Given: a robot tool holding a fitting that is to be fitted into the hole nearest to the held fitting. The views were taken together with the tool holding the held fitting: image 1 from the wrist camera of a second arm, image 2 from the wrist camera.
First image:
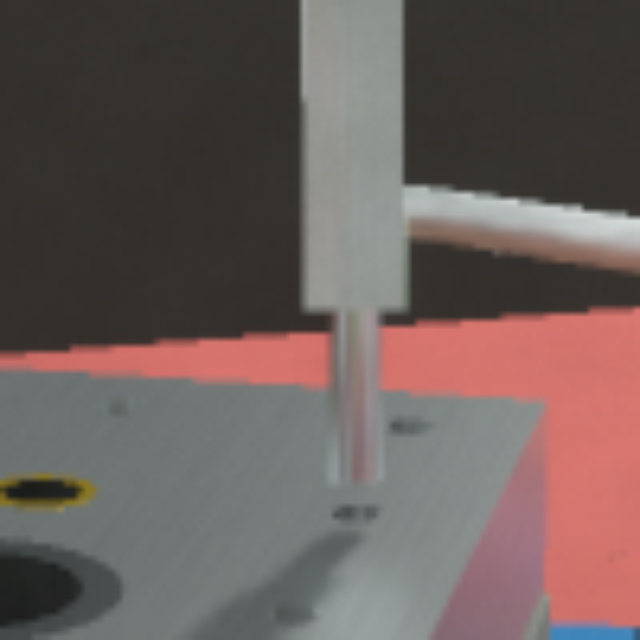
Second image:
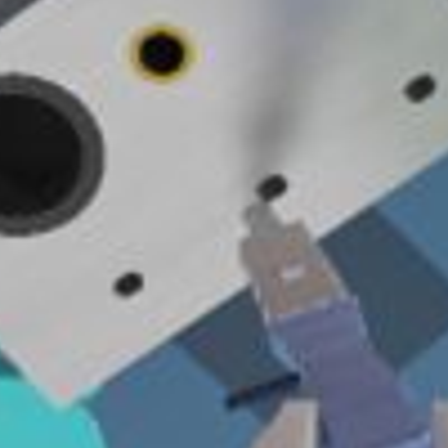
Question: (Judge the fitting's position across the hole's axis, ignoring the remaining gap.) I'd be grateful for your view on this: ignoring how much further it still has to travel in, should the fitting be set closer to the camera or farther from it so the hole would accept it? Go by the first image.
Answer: farther
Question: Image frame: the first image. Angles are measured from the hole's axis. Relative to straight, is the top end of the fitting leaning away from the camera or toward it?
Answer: It leans 13 degrees away from the camera.
